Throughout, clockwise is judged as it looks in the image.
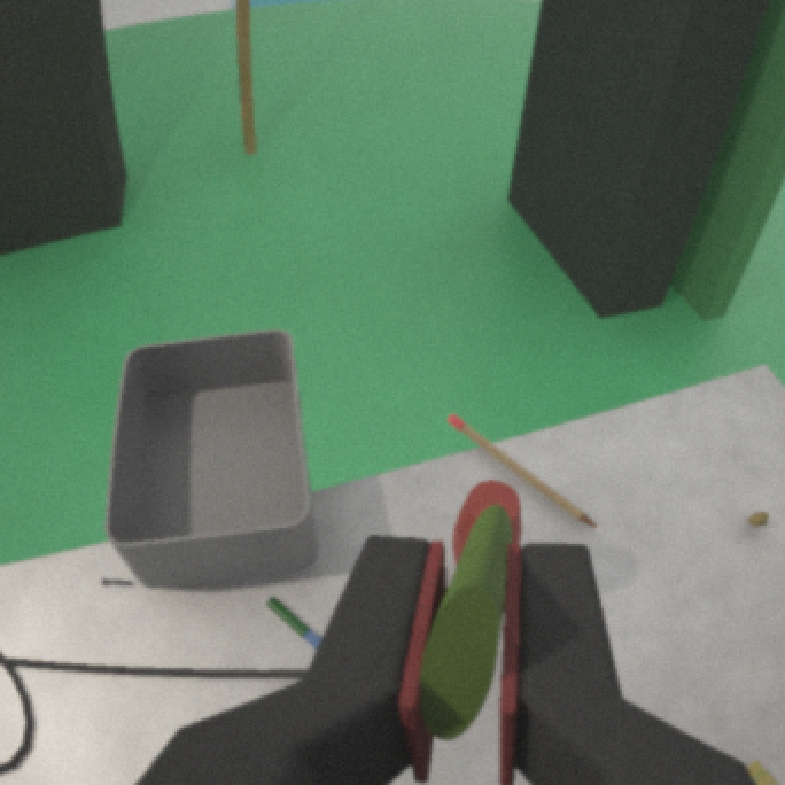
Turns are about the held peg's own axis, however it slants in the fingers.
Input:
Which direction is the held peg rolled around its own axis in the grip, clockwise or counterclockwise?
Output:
clockwise
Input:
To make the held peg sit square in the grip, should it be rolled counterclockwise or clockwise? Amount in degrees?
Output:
11° counterclockwise
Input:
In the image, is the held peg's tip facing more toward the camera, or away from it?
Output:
away
